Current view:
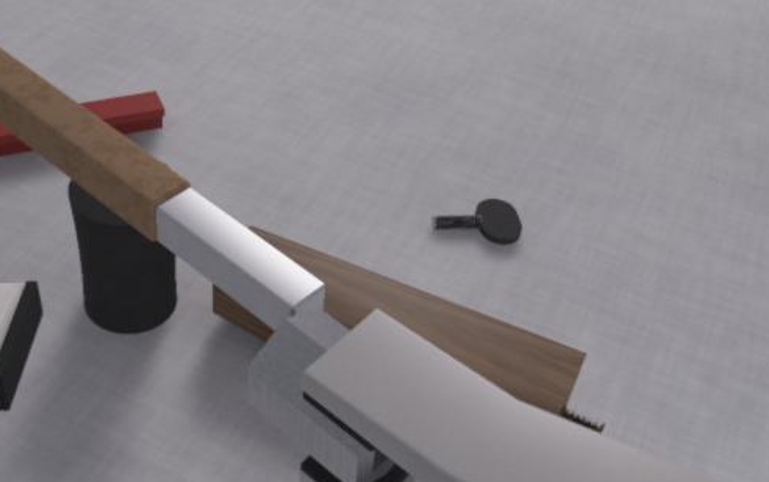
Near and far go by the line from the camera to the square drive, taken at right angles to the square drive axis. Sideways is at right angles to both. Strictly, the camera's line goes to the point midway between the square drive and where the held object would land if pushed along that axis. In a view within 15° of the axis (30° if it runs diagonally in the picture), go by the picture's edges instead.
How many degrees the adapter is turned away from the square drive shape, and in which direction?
4.5° counterclockwise
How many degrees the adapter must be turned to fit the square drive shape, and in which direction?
4.5° clockwise
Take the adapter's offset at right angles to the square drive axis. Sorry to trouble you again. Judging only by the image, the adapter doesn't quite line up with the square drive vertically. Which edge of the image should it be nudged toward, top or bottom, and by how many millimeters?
Top, 9 mm
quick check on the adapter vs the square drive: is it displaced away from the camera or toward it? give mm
toward the camera, 5 mm
